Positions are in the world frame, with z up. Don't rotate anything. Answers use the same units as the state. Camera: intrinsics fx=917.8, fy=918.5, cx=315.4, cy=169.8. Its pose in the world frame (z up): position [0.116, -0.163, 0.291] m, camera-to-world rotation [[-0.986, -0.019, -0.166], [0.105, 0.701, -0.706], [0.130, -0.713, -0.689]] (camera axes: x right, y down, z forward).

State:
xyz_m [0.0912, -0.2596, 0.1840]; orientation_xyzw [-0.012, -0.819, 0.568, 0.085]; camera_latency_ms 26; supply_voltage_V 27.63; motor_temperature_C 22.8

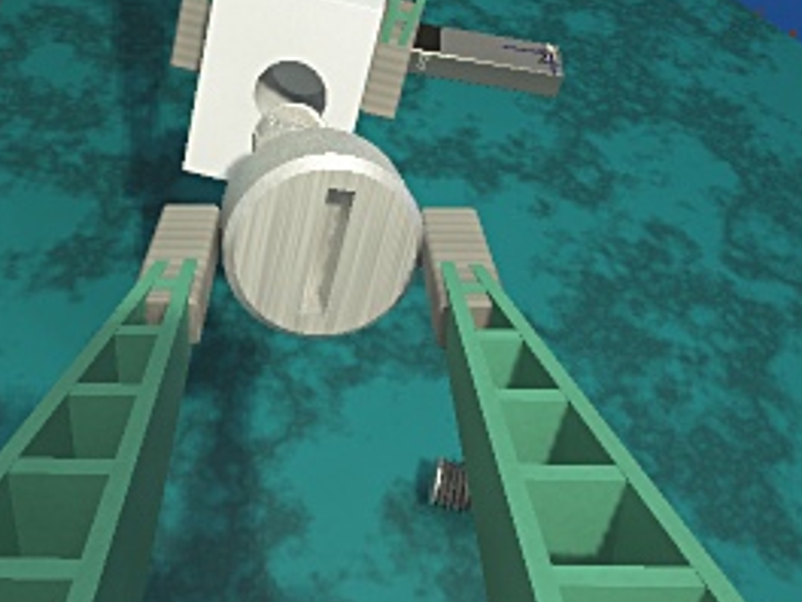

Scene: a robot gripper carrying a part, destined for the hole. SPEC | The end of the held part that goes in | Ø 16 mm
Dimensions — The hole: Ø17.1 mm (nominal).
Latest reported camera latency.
26 ms
